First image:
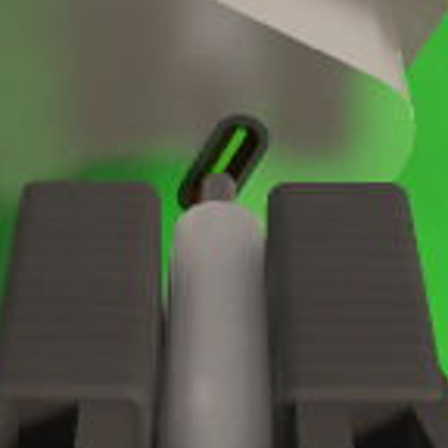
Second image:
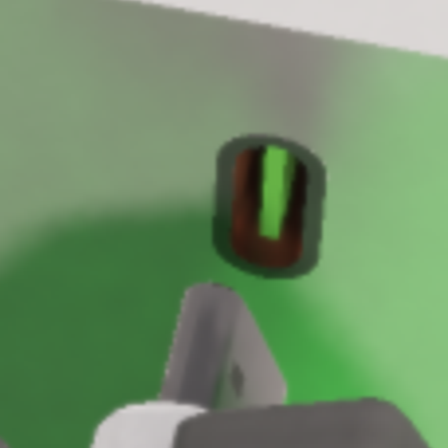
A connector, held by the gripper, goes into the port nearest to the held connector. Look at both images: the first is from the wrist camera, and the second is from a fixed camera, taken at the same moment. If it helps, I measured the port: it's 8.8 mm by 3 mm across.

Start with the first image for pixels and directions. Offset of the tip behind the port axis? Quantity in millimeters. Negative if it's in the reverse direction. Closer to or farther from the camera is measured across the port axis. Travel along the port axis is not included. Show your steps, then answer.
The first image: tip at (213, 217), port at (222, 168)
The second image: tip at (237, 337), port at (268, 207)
Let g be the gap along the axis, d the offset away from the first image's camera, and s the offset to the right in the first image
s ≈ -0.7 mm
In the first image it looks 3.8 mm out along the axis: 0.5 g + 0.87 d = 3.8
In the second image it looks 5.4 mm out along the axis: 0.83 g + 0.46 d - 0.31 s = 5.4
Solving: g = 5.6 mm, d = 1.1 mm
Final answer: 1.1
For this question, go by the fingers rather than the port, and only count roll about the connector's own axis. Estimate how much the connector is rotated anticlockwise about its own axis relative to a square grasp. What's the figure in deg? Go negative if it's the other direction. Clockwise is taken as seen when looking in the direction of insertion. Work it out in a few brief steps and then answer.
Across its tip, its midline runs from (197, 215) to (229, 219)
Square in the fingers, that would run from (196, 217) to (229, 217)
So it's rolled about 8° clockwise
Final answer: -8
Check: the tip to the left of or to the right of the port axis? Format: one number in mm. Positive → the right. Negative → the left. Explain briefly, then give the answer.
Tip at (213, 217), port at (222, 168)
Gap along the axis ≈ 5.6 mm
Pushed straight in, it lands at (213, 180)
Its miss has a component of 9.2 px to the left
Scale that way ≈ 12.66 px/mm
Offset = 9.2 / 12.66 = 0.7 mm
Final answer: -0.7
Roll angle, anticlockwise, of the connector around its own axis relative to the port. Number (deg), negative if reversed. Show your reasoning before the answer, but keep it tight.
Across its tip, its midline runs from (197, 215) to (229, 219)
Matched to the port, that would run from (198, 210) to (227, 223)
So it's rolled about 20° anticlockwise
Final answer: 20
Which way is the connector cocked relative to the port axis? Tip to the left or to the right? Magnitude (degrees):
0 deg
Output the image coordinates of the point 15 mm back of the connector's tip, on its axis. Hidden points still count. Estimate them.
(212, 331)
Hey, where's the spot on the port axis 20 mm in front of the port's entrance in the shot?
(223, 312)
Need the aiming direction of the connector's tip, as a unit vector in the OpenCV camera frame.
[0.02, -0.55, 0.84]
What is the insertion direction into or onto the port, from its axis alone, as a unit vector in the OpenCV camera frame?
[0.02, -0.55, 0.84]
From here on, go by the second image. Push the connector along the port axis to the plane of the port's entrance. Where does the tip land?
(264, 225)
